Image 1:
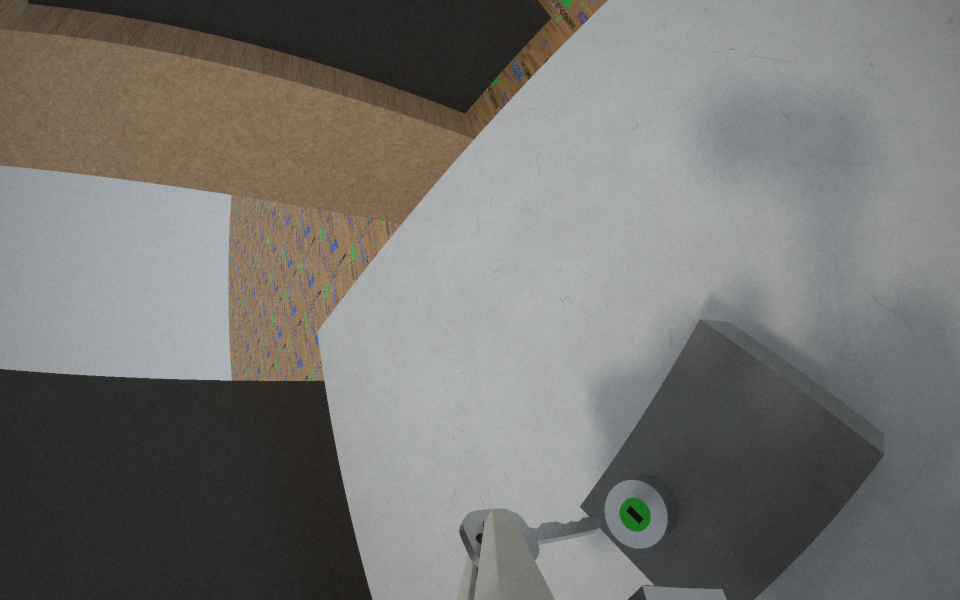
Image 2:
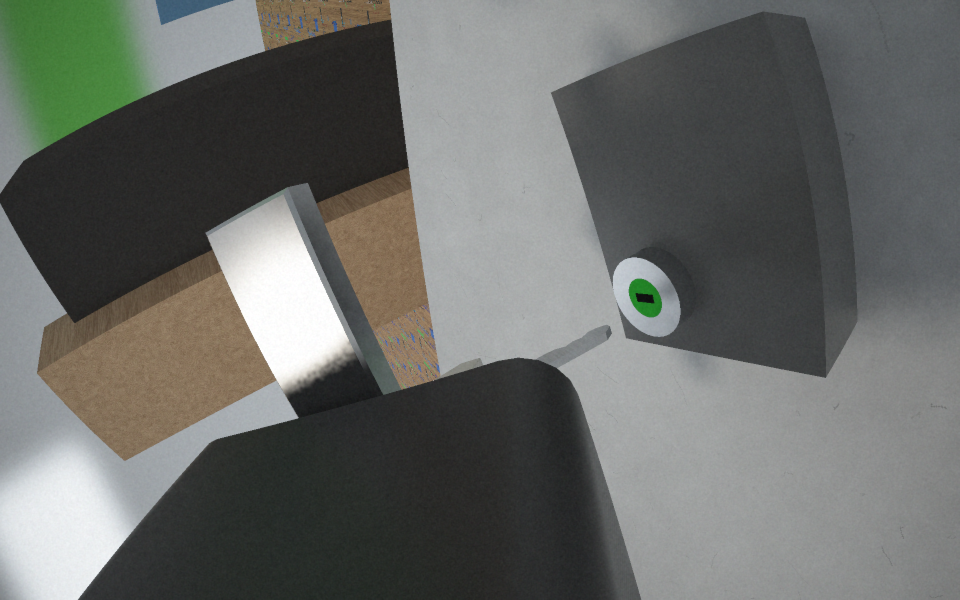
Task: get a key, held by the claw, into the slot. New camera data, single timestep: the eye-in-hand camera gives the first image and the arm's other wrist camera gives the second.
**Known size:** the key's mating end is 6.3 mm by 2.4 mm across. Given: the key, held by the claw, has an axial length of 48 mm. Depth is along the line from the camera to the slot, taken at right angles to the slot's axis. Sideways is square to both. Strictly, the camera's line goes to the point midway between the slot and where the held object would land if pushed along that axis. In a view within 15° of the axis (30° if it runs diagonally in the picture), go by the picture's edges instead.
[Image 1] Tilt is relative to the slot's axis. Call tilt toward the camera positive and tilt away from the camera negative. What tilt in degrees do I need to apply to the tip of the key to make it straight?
-5°
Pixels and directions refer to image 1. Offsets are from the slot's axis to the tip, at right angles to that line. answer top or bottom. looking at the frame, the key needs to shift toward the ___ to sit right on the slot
bottom
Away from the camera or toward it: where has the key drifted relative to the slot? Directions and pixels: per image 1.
Away from it
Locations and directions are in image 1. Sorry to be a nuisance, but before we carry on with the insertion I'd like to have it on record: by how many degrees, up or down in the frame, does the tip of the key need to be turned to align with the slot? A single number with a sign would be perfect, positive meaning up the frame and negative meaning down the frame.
+11°
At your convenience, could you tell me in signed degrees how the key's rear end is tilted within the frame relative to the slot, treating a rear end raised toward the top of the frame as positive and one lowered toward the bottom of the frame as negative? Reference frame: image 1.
+11°
